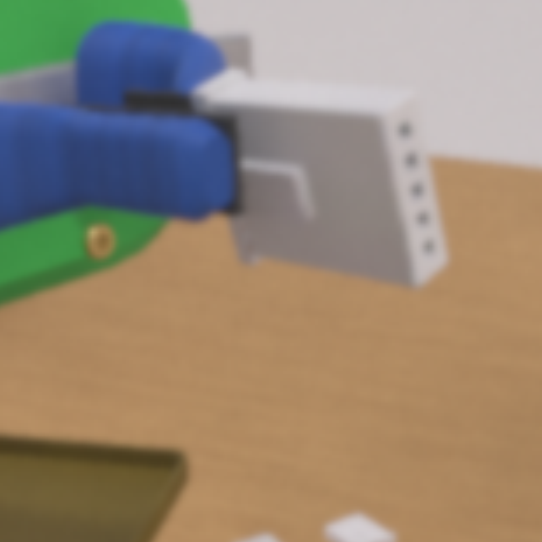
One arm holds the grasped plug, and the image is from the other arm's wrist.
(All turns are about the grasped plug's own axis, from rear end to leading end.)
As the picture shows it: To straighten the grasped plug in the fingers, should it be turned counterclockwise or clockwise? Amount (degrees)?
clockwise, 15.5 degrees

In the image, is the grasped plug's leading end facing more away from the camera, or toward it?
toward
